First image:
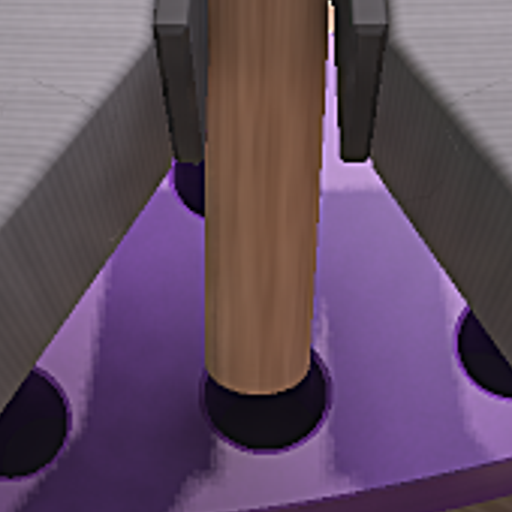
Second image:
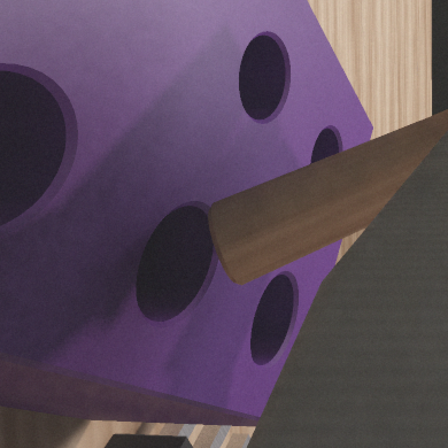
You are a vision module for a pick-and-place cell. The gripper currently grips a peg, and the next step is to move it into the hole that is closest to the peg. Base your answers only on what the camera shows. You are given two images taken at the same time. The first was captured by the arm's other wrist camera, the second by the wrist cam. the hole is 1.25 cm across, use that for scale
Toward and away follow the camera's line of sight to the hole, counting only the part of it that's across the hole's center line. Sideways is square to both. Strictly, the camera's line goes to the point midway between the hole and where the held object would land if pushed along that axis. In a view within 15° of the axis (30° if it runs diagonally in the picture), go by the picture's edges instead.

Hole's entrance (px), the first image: (265, 392)
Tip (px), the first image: (257, 364)
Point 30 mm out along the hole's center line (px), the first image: (261, 294)
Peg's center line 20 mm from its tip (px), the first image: (262, 197)
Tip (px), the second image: (223, 245)
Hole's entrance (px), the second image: (182, 261)
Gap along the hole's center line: 4 mm
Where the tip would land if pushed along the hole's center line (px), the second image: (188, 244)
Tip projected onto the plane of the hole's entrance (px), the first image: (257, 376)
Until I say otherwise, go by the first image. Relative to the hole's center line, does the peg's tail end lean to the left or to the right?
Right
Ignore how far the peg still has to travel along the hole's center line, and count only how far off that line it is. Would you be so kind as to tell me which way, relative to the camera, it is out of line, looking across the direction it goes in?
Away from the camera
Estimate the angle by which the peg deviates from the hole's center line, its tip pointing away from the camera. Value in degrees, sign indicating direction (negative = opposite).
-33
